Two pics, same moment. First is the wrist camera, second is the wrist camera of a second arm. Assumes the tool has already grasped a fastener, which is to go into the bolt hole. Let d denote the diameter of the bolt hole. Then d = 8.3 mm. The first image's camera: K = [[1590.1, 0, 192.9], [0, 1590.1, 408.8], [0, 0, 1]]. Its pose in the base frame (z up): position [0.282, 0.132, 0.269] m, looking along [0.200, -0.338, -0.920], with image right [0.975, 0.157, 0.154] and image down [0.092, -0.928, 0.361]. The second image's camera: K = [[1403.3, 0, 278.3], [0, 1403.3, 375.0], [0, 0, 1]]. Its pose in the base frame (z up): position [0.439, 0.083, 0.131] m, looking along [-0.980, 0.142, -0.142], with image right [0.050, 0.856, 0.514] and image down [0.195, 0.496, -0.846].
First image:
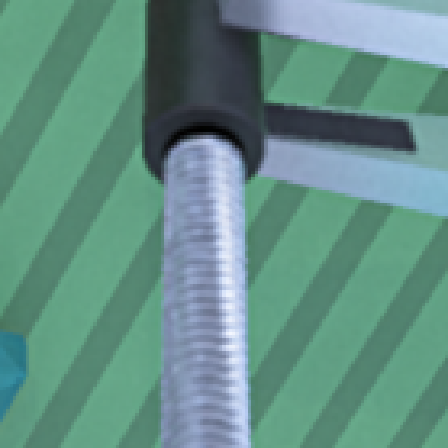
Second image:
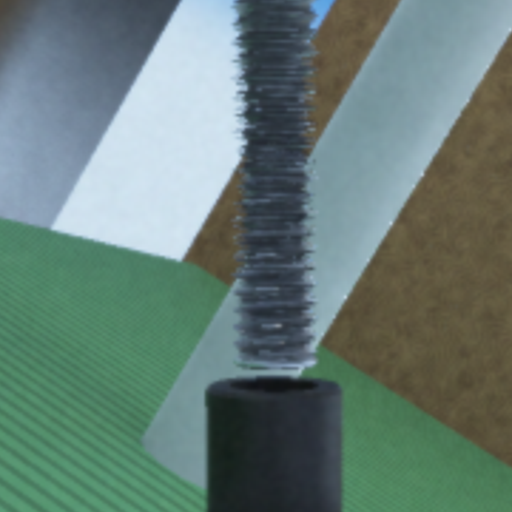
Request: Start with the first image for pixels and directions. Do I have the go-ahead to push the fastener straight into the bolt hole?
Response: Yes. It's lined up and straight, so guide it straight in.
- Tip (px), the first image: (204, 165)
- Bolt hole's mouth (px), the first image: (203, 153)
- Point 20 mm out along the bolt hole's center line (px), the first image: (205, 297)
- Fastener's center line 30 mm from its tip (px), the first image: (205, 395)
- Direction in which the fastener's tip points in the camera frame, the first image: [0.00, -0.78, 0.63]
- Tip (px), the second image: (275, 364)
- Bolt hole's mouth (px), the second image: (274, 385)
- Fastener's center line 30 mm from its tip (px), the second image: (275, 30)
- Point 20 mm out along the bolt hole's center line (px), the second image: (274, 165)
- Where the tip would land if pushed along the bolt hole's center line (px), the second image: (275, 385)
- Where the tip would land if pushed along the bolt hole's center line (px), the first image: (203, 152)
